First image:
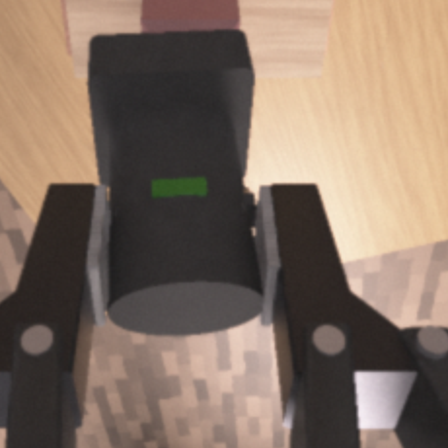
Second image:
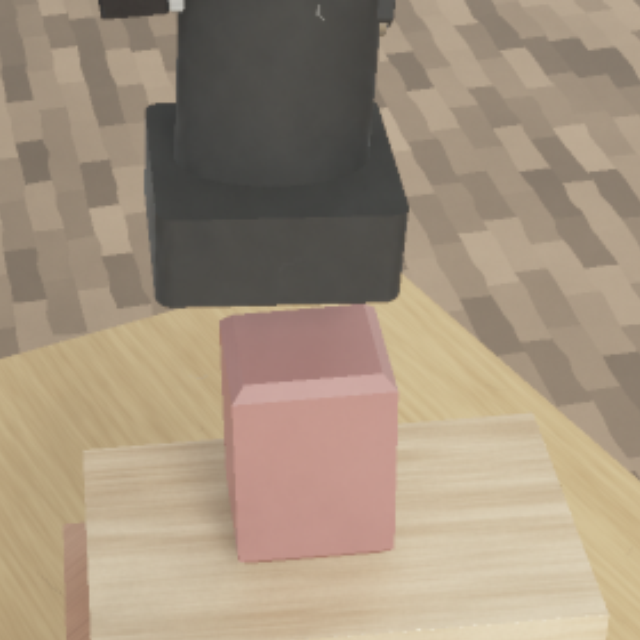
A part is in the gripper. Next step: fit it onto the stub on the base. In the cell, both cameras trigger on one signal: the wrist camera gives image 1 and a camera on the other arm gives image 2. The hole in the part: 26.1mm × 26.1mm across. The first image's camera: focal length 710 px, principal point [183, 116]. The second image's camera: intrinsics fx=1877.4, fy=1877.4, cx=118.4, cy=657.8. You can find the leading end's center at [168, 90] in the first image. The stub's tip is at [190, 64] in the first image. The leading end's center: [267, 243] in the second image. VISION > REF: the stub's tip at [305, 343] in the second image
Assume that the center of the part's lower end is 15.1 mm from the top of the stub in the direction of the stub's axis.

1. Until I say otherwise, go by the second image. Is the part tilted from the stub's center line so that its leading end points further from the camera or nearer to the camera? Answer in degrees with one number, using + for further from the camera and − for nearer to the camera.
2
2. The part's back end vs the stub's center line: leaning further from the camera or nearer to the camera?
Nearer
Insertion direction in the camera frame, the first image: [0.00, -0.65, 0.76]
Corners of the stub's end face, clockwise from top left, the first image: [148, 31], [232, 31], [228, 96], [151, 96]
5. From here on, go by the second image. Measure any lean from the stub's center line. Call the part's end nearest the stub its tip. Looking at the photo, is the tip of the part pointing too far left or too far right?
It's pointing too far left.
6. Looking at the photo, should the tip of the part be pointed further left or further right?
It should be pointed further right.
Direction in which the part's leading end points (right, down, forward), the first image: [-0.07, -0.68, 0.73]
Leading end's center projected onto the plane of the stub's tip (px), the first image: [169, 52]
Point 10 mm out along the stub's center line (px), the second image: [304, 283]
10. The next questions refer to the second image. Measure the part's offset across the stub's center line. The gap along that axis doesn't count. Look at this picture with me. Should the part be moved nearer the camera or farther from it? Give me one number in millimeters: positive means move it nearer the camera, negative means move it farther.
+3 mm
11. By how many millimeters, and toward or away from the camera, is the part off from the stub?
3 mm away from the camera.
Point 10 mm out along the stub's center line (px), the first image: [190, 89]
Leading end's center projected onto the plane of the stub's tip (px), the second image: [269, 333]
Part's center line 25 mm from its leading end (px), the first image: [175, 170]
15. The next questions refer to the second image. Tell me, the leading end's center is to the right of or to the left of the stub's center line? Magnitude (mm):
Left, 5 mm
